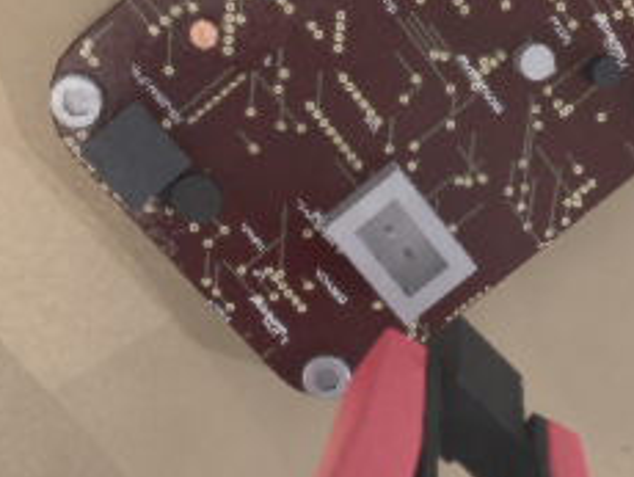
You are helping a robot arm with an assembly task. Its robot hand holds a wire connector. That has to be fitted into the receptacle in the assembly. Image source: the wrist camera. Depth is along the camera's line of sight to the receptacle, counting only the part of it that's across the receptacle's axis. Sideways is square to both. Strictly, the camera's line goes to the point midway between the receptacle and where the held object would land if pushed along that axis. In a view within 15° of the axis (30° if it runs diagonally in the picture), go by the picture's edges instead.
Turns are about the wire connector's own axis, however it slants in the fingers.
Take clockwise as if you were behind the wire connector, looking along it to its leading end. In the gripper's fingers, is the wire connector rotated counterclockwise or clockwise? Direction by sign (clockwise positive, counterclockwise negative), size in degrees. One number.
15
